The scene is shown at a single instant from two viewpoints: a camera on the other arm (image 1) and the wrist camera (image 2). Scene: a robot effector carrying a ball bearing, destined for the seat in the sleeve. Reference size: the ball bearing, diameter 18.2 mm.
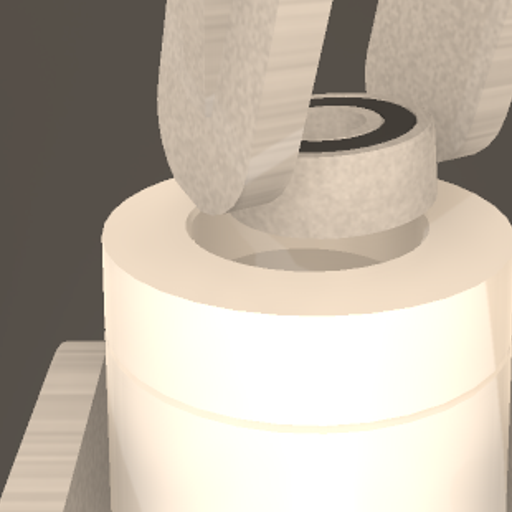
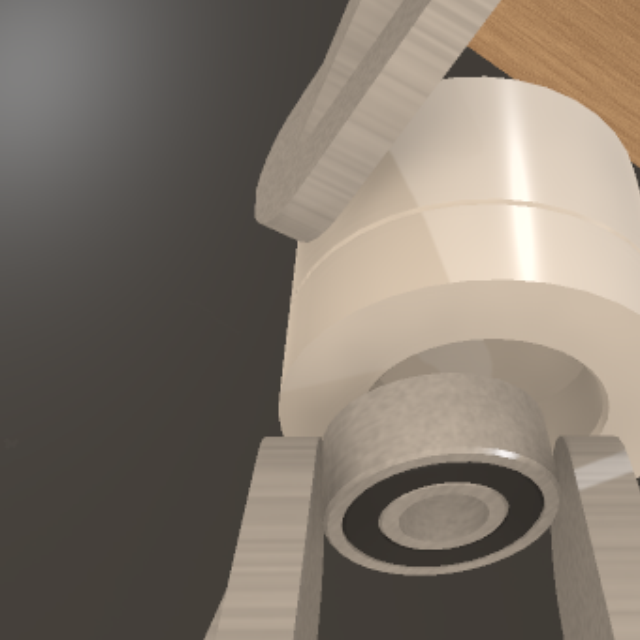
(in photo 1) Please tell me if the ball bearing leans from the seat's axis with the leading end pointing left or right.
right
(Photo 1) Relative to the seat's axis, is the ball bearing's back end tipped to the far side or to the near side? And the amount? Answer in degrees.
3° to the near side
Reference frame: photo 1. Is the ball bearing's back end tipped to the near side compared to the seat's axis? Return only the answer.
yes
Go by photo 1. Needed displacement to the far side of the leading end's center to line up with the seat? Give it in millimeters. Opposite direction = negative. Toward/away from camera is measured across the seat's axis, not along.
-4
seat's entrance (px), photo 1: (306, 220)
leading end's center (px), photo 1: (331, 192)
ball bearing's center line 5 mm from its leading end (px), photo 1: (327, 137)
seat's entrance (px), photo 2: (484, 416)
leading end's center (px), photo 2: (434, 441)
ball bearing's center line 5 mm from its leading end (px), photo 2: (441, 500)
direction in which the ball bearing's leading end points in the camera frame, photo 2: [-0.10, -0.61, 0.78]
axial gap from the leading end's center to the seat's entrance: 1 mm
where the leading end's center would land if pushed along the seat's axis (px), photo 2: (434, 430)
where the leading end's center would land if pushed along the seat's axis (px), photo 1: (330, 203)
